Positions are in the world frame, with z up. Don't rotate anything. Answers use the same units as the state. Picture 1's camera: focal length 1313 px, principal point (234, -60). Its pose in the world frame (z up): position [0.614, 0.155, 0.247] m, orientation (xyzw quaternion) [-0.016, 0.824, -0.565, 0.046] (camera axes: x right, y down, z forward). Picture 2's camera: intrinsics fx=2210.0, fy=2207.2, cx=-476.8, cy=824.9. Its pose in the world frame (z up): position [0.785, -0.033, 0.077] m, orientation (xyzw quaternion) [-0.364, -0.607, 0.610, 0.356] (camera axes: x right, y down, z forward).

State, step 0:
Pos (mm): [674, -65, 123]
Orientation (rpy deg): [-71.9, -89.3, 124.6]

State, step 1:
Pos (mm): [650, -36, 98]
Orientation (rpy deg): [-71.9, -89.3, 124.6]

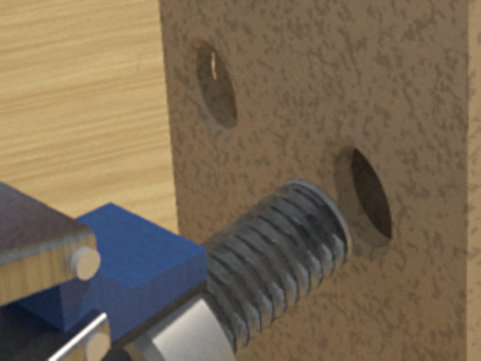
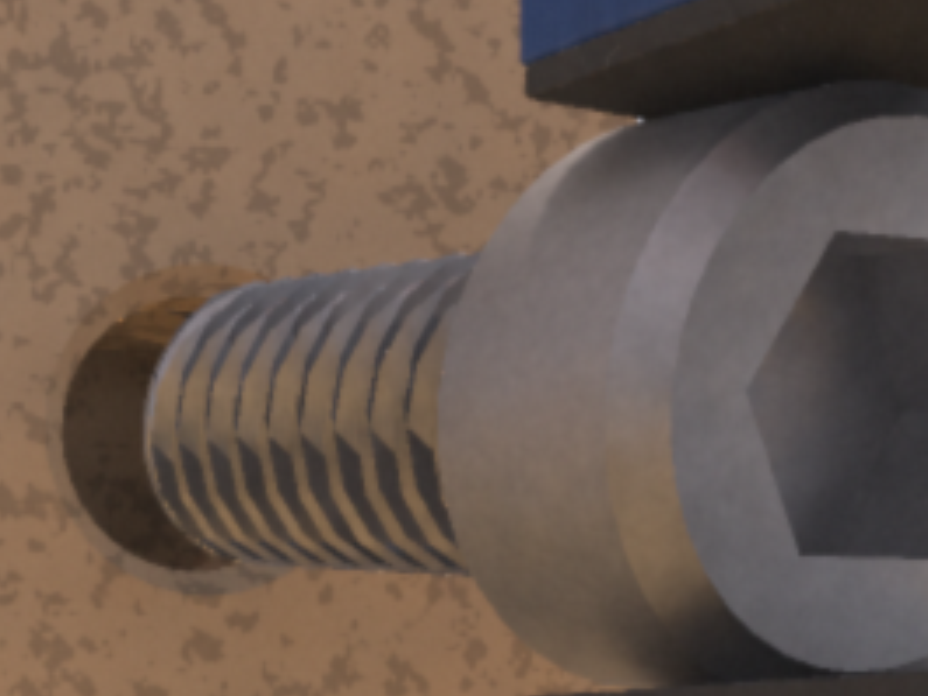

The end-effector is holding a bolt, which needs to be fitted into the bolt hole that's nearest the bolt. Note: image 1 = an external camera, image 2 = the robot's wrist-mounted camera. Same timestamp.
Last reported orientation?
[-71.9, -89.3, 124.6]
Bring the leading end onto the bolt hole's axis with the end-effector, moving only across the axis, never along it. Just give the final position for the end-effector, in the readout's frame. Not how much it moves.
[650, -36, 99]
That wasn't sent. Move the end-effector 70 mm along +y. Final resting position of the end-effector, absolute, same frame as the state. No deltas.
[650, 34, 98]
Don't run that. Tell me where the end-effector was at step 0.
[674, -65, 123]
